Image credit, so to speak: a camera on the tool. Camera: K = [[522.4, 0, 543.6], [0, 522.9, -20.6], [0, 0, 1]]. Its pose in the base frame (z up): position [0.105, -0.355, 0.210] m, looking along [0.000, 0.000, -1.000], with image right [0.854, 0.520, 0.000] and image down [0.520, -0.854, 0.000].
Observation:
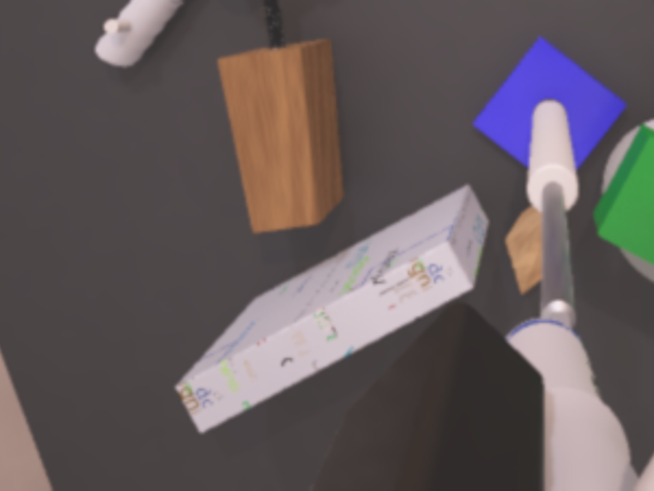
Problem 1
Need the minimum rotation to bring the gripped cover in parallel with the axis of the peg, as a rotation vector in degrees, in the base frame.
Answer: [10, -1, 0]
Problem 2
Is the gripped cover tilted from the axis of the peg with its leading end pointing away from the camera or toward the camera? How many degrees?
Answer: 8 degrees away
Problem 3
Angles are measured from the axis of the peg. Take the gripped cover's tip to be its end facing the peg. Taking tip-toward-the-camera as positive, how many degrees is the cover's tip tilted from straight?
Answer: -8 degrees
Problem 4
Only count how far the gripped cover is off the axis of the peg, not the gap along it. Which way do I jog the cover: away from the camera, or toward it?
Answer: away
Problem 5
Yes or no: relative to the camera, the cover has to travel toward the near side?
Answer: No
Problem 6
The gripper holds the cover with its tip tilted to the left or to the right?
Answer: The tip is tilted to the left.
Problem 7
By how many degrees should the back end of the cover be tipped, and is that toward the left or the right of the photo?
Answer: 6°, toward the left.
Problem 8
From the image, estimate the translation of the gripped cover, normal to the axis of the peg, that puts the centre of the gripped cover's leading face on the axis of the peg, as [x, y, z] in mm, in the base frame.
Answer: [3.4, -0.8, 0.0]
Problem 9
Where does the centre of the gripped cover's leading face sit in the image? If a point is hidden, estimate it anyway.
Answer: (541, 368)
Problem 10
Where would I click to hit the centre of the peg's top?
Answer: (558, 322)
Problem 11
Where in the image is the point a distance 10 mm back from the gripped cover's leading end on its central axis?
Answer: (550, 424)
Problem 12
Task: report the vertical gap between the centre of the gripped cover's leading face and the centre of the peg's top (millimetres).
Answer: 12.5
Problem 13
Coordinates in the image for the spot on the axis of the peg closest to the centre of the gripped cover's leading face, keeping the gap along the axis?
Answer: (561, 388)
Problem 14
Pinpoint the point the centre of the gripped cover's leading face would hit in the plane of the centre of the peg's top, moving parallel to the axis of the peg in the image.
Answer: (541, 305)
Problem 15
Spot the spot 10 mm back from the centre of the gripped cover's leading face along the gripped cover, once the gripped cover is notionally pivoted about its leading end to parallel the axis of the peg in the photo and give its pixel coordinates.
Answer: (540, 438)
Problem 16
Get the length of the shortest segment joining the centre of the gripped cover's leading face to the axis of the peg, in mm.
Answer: 3.5
